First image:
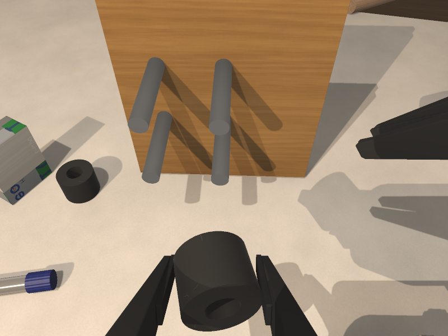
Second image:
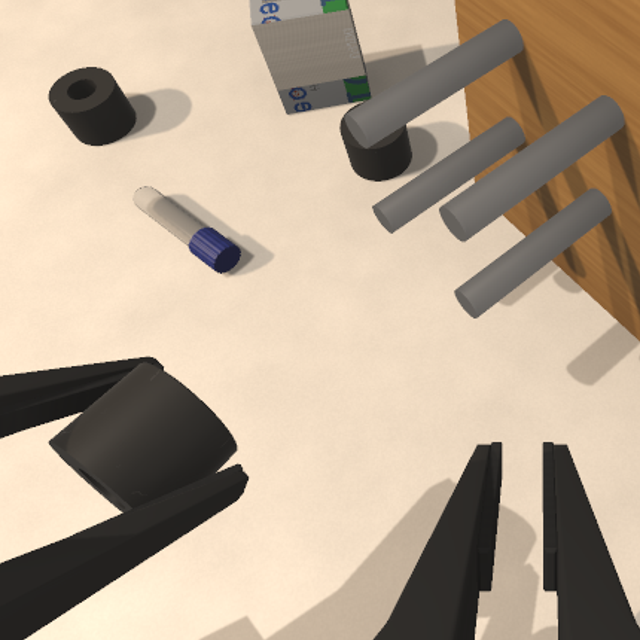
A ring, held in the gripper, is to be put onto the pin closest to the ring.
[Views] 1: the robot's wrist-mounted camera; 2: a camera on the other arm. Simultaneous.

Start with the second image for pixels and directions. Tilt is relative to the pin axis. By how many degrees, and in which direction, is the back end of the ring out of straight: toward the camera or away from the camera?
16°, toward the camera
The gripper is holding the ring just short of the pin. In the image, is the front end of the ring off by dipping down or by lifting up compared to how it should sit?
up
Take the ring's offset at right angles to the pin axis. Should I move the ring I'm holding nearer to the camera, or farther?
I should move it farther.
